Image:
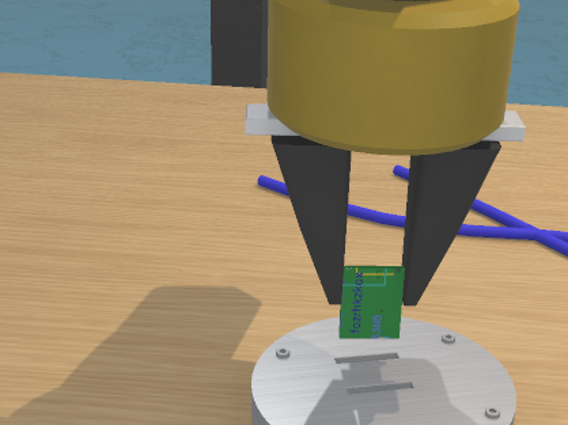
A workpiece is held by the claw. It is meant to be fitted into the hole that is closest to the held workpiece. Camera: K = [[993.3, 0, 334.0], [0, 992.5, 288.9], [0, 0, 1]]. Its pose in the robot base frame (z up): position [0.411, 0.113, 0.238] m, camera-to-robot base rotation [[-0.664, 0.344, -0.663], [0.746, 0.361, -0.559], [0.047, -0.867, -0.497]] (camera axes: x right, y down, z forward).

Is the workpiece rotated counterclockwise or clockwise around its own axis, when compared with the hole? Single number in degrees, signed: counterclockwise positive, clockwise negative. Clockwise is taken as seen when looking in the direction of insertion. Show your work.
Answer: Across its leading end, its midline runs from (339, 337) to (398, 337)
Matched to the hole, that would run from (339, 340) to (397, 334)
So it's rolled about 10° clockwise
Final answer: -10
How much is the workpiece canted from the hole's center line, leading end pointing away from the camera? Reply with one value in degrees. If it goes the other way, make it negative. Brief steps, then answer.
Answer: If it were straight, the workpiece would be seen about 58° from end-on
It's seen about 58° from end-on
Its top leans 58 - 58 = 0°
Final answer: 0
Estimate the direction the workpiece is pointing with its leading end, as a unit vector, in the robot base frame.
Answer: [-0.01, 0.01, -1.00]
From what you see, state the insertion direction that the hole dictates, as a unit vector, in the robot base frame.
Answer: [0.00, 0.00, -1.00]
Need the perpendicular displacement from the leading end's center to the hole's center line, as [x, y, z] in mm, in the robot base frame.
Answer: [-0.7, -0.8, 0.0]
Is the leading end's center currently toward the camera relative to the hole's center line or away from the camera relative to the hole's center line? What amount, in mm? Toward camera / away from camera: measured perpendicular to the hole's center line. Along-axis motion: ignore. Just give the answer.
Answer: Toward, 1.1 mm
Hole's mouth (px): (367, 357)
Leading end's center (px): (369, 337)
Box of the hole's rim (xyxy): [334, 352, 399, 363]
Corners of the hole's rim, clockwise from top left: (334, 357), (396, 352), (399, 357), (337, 363)
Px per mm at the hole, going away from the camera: 1.4
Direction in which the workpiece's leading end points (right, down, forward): [-0.03, 0.87, 0.49]
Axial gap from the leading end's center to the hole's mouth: 10.6 mm
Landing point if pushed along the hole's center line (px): (367, 359)
